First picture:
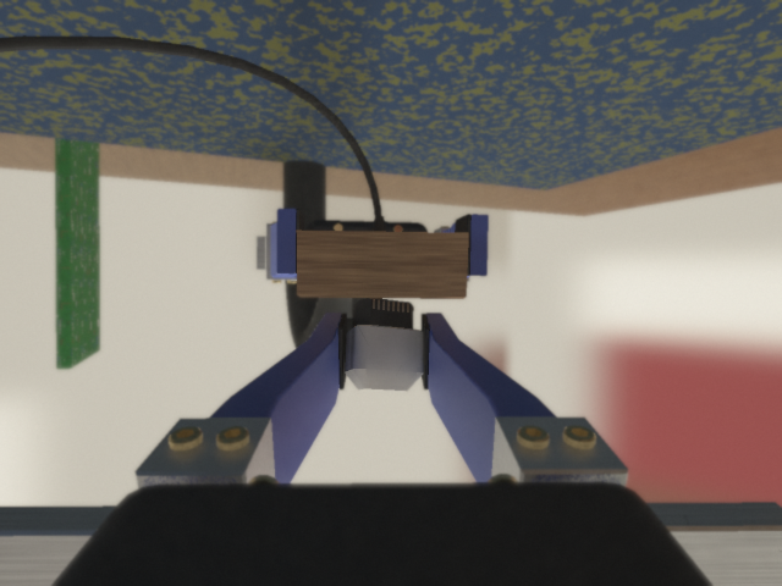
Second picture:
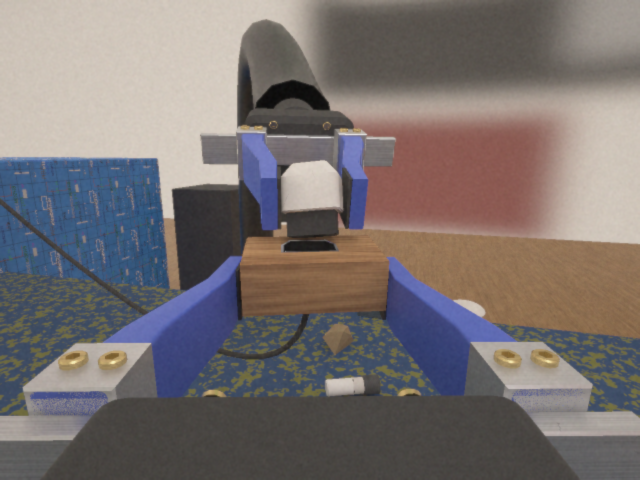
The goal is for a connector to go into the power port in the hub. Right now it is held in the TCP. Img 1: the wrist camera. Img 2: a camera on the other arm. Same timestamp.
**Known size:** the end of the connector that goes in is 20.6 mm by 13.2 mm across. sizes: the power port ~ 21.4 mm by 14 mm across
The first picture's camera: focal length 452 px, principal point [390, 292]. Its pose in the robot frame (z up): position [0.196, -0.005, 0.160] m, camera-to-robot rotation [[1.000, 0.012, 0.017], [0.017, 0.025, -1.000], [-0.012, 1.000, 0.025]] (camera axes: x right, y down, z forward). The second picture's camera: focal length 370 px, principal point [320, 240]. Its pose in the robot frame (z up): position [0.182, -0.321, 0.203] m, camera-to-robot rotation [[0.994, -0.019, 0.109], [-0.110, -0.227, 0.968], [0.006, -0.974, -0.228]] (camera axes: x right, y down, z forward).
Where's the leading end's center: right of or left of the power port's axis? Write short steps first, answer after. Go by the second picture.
Leading end at [314, 236], power port at [308, 245]
Gap along the axis ≈ 3.2 mm
Pushed straight in, it lands at [314, 243]
Its miss has a component of 5.7 px right
Scale that way ≈ 2.36 px/mm
Offset = 5.7 / 2.36 = 2.4 mm
Answer: Right

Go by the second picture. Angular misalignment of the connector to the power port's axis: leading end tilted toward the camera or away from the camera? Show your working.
If it were straight, the connector would be seen about 73° from end-on
It's seen about 94° from end-on
Its rear end leans 94 - 73 = 21° away from the camera, so its leading end points toward the camera
Answer: Toward

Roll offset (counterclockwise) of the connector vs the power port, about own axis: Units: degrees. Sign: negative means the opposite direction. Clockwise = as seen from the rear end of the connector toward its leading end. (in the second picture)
-16

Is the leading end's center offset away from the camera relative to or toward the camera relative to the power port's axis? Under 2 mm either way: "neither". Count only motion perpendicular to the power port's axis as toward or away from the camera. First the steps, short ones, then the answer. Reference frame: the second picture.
Leading end at [314, 236], power port at [308, 245]
Gap along the axis ≈ 3.2 mm
Pushed straight in, it lands at [314, 243]
Its miss has a component of 2.5 px away from the camera
Scale that way ≈ 0.73 px/mm
Offset = 2.5 / 0.73 = 3.4 mm
Answer: Away

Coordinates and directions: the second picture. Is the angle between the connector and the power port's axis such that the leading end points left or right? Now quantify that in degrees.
3° right
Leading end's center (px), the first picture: [385, 303]
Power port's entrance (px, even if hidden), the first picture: [378, 294]
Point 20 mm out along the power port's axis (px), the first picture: [377, 347]
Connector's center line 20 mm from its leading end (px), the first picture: [383, 359]
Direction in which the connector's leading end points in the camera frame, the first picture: [0.03, -0.96, 0.27]
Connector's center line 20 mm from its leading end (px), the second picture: [312, 189]
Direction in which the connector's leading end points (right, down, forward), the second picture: [0.05, 1.00, -0.06]
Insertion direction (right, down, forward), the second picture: [-0.01, 0.95, 0.30]
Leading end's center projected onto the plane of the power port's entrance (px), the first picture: [385, 295]

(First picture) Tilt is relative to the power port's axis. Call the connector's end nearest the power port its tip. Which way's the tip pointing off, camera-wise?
Away from the camera.

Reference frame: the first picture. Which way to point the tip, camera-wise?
Toward the camera.
